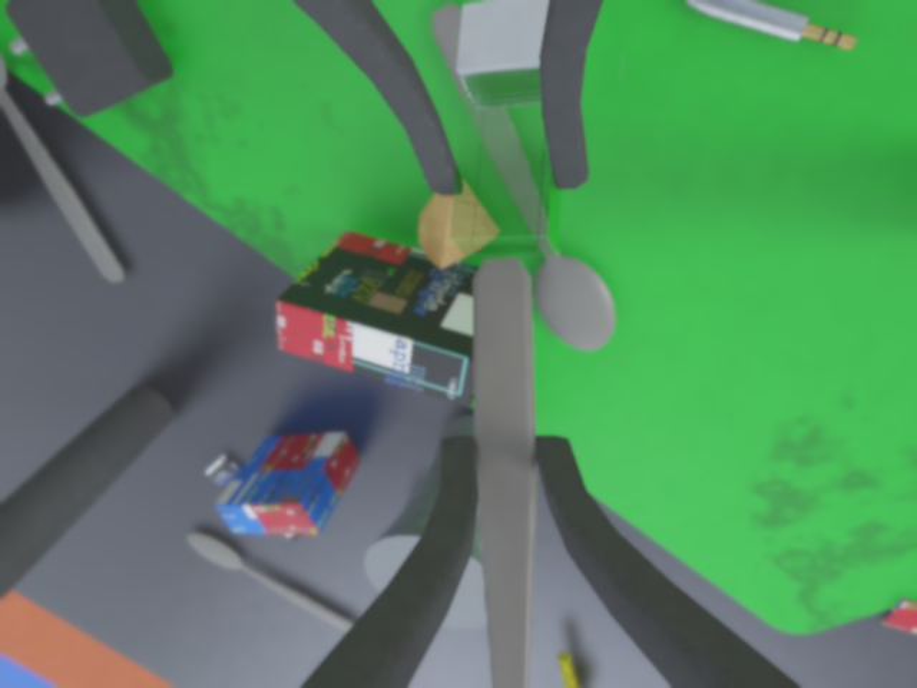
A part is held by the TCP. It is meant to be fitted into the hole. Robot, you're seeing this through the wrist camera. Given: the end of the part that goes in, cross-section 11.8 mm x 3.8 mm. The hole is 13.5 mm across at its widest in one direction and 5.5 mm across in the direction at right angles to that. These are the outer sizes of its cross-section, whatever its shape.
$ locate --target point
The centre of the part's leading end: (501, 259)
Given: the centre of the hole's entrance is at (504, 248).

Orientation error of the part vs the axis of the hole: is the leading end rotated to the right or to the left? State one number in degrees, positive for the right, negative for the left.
-6
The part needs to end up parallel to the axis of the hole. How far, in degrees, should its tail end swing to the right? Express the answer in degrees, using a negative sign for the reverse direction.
-6
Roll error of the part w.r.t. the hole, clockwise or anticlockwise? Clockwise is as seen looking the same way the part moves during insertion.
clockwise
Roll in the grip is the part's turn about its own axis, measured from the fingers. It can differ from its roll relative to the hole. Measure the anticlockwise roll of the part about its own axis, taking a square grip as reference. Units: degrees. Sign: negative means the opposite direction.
12
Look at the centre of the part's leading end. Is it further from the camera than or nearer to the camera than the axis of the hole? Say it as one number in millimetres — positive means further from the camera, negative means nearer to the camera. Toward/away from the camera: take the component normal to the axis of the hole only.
0.2
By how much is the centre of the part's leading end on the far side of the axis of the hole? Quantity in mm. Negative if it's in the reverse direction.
0.2
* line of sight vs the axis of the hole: 70°
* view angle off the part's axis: 72°
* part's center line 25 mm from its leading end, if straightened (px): (491, 382)
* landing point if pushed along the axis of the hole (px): (502, 249)
